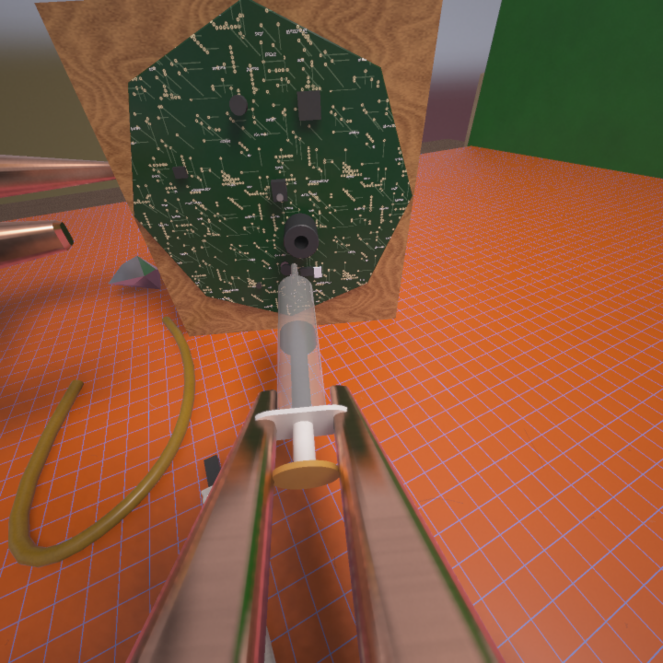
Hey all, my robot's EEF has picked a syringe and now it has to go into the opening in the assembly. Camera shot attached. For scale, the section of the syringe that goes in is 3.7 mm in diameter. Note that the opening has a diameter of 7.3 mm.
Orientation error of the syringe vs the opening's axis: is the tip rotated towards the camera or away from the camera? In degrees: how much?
6° towards
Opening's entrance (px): (301,242)
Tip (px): (294,265)
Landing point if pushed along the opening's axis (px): (293,256)
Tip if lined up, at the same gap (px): (301,251)
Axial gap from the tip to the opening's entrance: 10 mm
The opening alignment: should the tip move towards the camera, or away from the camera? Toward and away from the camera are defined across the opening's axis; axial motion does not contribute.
Towards
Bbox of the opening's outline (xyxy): [294, 235, 308, 249]
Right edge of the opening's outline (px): (308,242)
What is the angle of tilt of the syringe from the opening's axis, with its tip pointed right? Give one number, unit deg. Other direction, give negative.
-1
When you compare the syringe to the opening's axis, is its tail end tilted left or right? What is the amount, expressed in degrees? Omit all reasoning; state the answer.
1° right
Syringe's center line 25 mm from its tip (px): (295,298)
